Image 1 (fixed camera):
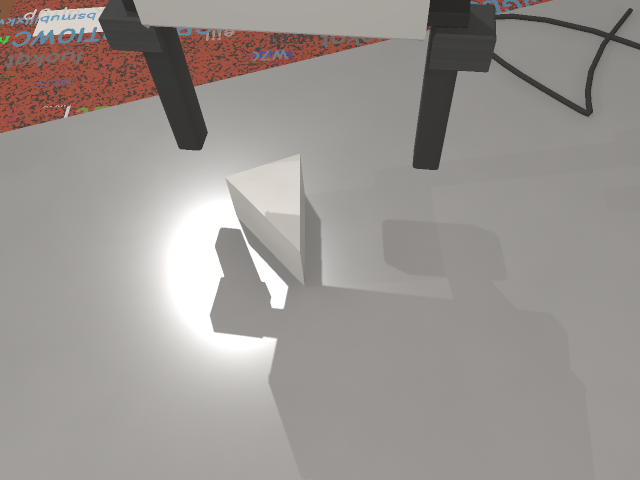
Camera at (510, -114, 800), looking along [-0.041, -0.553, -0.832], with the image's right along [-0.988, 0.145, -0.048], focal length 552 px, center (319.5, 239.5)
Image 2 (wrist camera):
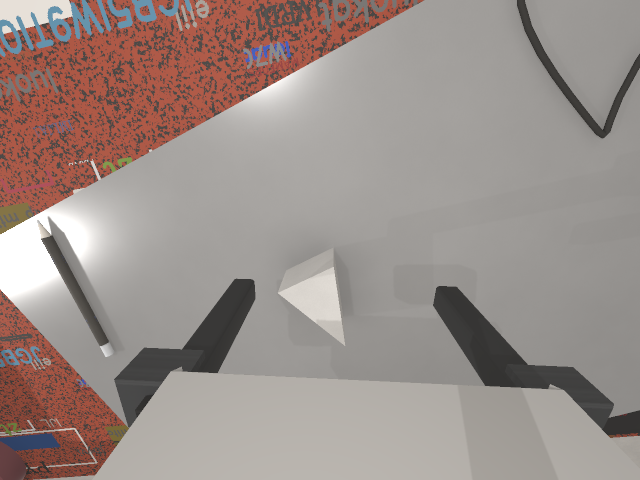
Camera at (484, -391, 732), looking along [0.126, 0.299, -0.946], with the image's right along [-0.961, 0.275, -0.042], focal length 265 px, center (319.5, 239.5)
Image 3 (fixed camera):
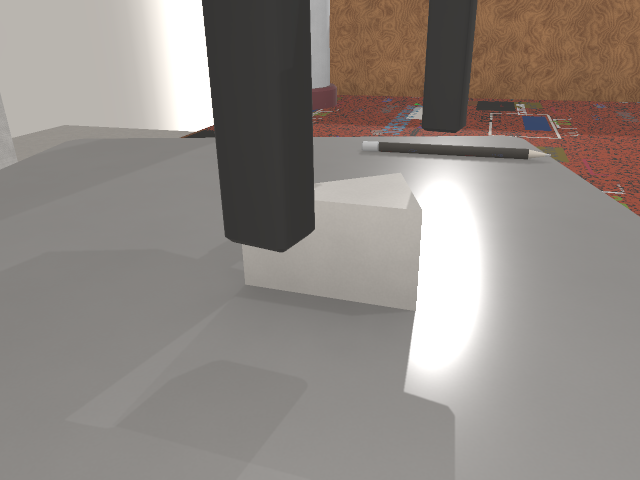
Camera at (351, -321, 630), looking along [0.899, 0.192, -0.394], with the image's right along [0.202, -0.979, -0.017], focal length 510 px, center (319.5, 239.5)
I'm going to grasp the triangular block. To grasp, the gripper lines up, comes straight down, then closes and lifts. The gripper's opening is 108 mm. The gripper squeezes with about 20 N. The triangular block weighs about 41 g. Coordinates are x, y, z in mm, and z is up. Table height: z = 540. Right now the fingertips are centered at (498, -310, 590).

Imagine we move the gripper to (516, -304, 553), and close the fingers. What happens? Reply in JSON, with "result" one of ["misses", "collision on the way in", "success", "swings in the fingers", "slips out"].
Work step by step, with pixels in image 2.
Open fingertips: (249, 277) and (392, 282)
Their height above the table: 13 mm
Way in: clear.
The fingers overlap it by 23 mm from their tips.
Width at the pads: 40 mm
Once gripped, the pads press on it head-on.
Weight: about 41 g
Center of mass: (320, 290), 10 mm horizontally from the middle of where it's gripped
The pads can hold that.
Answer: {"result": "success"}
